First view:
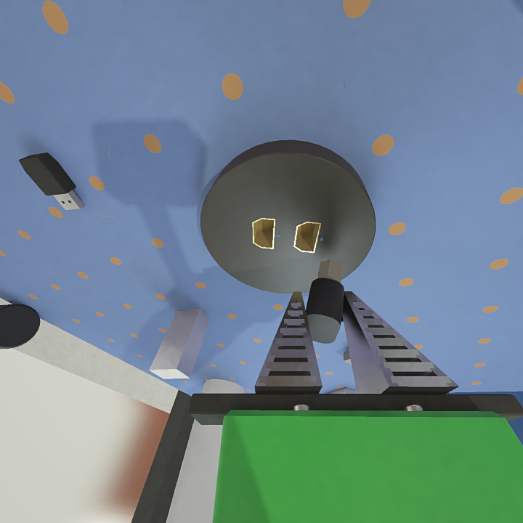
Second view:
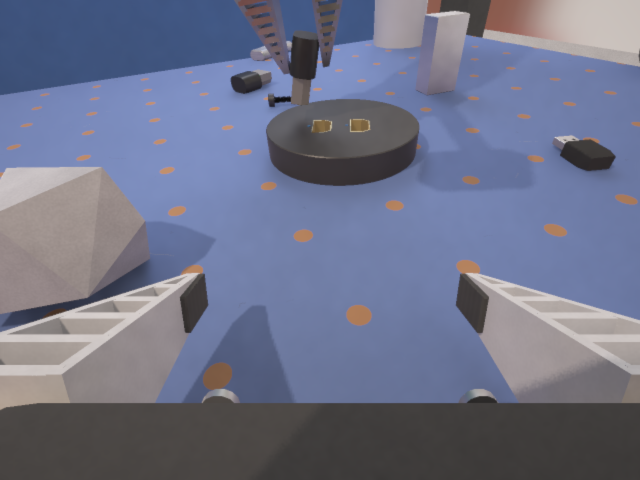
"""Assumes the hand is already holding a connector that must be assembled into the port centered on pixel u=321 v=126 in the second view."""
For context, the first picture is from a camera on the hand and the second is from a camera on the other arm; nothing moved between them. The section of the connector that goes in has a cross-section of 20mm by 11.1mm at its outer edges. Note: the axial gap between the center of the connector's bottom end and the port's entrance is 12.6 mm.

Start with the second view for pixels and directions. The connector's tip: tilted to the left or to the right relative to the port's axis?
Left

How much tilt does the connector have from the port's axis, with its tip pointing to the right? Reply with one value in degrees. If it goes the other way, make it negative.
-10

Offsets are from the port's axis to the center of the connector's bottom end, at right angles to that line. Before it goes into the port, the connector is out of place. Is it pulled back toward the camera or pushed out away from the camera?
Pushed out

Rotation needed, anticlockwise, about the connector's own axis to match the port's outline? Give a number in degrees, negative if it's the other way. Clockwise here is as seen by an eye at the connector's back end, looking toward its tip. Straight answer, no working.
-2

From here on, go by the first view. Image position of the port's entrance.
[306, 237]

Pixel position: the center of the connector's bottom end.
[328, 272]

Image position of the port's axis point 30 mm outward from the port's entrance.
[307, 276]

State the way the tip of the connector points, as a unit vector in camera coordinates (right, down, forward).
[0.31, -0.66, 0.68]

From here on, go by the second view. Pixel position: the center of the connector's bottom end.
[300, 100]

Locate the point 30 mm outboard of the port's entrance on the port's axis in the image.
[319, 76]

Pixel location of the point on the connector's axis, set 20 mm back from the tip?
[303, 67]

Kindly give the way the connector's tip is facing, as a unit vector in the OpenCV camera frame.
[-0.13, 0.75, 0.65]

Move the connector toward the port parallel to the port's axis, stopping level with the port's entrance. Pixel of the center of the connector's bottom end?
[302, 118]

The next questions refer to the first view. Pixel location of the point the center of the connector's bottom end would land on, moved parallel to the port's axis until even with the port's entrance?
[327, 257]
